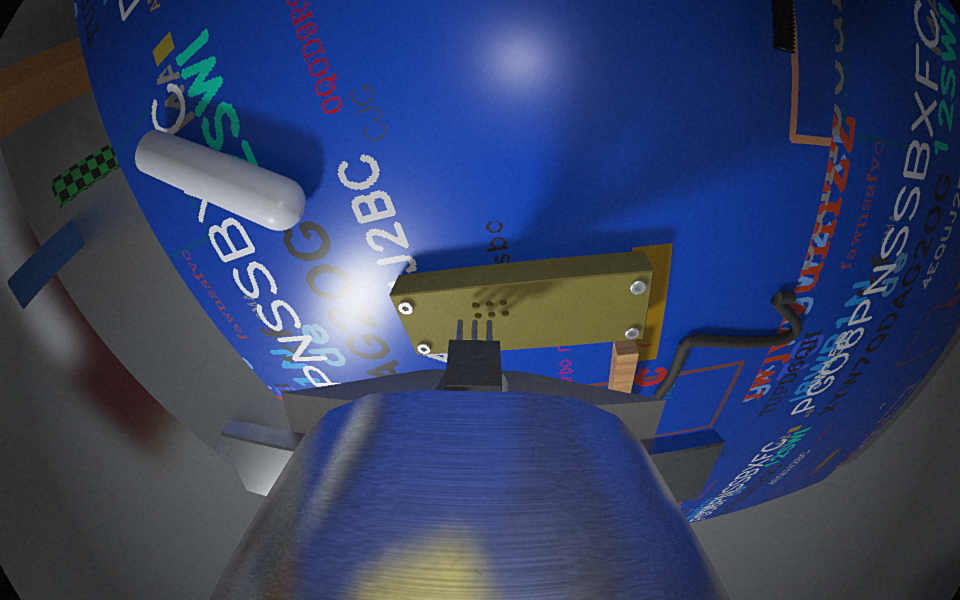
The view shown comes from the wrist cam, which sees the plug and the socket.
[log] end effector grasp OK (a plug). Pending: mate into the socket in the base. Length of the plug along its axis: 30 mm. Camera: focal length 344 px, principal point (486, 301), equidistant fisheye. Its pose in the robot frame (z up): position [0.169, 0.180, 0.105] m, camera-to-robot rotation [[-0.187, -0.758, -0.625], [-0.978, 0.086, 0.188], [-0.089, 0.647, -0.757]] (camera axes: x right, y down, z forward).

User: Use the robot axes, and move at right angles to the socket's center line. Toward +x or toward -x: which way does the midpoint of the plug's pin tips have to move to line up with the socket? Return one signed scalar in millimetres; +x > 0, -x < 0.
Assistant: 2.1

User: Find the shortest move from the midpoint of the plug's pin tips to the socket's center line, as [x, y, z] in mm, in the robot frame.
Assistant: [2.1, -5.7, 0.0]

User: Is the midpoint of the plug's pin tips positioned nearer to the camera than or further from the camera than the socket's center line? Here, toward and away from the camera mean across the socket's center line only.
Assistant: further

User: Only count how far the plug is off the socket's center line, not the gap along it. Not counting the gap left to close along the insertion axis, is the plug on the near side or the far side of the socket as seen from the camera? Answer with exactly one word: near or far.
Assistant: far

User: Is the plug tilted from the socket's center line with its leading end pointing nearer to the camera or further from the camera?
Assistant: further

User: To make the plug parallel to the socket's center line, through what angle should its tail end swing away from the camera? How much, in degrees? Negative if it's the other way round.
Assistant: 2

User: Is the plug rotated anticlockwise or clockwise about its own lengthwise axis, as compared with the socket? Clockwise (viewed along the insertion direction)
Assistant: clockwise

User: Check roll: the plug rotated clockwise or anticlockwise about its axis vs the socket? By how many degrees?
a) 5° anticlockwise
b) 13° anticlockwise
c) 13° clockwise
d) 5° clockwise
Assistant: c

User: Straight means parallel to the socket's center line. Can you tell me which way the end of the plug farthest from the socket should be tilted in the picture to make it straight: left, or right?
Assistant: Left

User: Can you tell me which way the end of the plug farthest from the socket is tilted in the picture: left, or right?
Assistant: Right

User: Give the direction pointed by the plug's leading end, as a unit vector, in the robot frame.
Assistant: [0.00, 0.10, -0.99]

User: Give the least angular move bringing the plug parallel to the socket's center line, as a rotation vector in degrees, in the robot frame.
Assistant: [-6, 0, 0]
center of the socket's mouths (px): (490, 309)
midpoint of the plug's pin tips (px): (474, 326)
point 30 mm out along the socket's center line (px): (482, 376)
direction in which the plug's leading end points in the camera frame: [-0.01, -0.64, 0.77]
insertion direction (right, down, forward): [0.09, -0.65, 0.76]
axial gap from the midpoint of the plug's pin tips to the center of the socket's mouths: 6.2 mm
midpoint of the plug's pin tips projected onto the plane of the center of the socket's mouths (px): (476, 315)
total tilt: 6°
